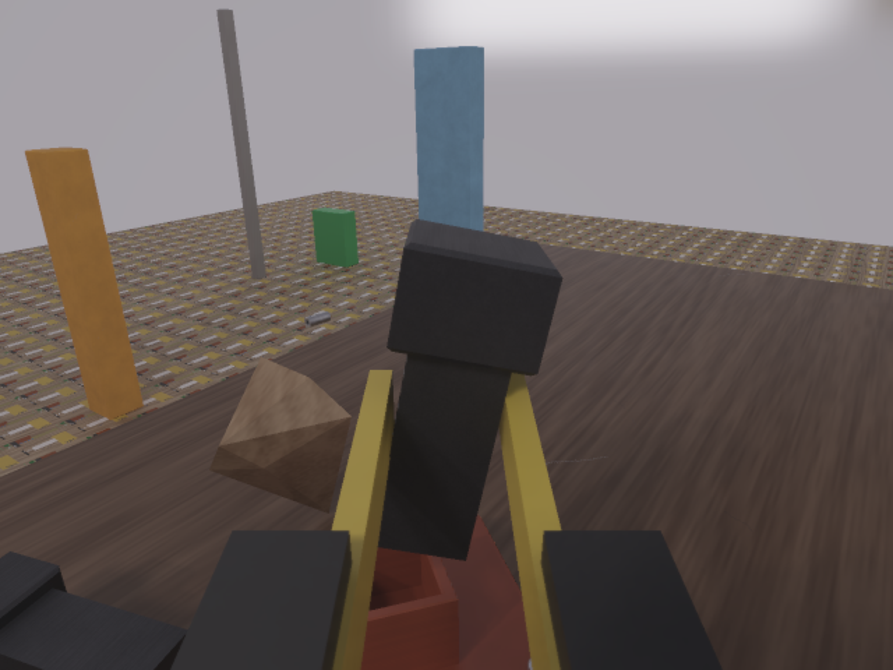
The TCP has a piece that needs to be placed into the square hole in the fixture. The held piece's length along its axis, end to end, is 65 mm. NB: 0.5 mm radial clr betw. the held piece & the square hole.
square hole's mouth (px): (388, 570)
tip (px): (421, 524)

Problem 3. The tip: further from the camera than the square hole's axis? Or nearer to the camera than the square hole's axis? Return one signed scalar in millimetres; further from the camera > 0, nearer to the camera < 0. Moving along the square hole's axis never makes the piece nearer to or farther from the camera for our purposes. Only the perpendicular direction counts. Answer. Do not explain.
-6.5

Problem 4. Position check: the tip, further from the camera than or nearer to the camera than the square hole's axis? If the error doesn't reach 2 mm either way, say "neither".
nearer
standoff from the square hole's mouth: 18.0 mm
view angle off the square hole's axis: 48°

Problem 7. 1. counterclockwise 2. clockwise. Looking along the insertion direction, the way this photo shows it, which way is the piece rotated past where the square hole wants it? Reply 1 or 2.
2

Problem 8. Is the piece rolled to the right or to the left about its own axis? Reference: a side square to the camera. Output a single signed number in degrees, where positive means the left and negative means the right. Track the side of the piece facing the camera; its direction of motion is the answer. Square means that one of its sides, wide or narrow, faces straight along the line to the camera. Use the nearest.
-5
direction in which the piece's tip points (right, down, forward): [-0.19, 0.93, 0.32]
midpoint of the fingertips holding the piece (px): (446, 396)

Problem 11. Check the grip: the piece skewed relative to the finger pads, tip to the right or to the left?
left

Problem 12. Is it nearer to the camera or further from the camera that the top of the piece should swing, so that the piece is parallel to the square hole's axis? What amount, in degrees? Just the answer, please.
nearer, 1°
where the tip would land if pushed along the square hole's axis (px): (423, 587)
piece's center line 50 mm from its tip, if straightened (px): (413, 313)

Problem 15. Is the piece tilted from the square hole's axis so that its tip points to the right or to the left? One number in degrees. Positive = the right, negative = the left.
-12
